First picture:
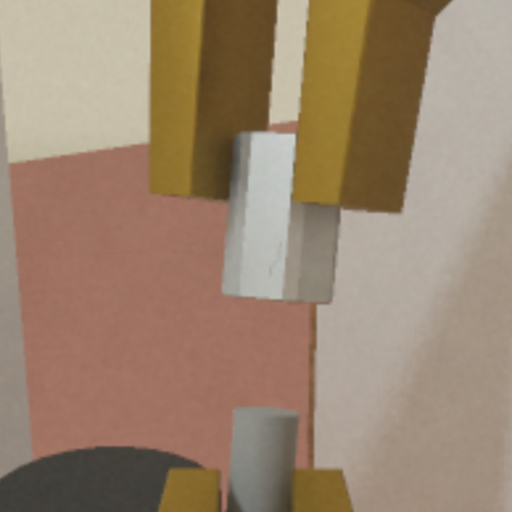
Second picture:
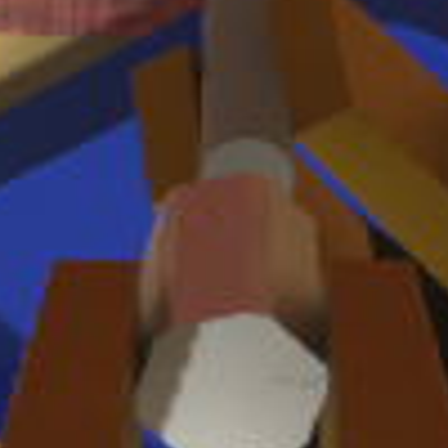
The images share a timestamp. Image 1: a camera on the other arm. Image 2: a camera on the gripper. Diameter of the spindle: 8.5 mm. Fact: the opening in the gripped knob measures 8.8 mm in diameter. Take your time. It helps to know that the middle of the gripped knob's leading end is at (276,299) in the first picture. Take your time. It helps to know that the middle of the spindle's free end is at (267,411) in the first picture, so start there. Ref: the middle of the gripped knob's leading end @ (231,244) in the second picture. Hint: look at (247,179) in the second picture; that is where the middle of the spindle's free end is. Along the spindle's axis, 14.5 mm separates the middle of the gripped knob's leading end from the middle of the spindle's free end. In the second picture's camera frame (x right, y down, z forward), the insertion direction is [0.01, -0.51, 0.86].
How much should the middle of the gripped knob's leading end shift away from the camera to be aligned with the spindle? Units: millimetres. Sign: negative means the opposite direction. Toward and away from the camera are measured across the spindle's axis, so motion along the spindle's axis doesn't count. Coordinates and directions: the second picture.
2.3
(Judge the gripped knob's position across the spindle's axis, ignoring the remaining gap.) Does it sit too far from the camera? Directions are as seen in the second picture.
No.
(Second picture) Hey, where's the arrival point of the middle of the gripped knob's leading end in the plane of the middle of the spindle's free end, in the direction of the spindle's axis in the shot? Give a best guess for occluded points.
(232,157)
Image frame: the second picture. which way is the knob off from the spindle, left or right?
left
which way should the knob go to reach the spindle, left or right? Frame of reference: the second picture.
right
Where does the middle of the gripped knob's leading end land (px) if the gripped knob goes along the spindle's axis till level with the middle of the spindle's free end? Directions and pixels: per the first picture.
(267,408)
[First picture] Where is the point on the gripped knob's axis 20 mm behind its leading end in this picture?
(289,143)
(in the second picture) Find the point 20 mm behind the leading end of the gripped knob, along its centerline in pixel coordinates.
(231,389)
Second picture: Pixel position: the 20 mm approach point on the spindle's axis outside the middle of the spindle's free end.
(248,305)
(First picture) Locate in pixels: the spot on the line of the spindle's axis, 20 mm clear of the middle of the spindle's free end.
(280,256)
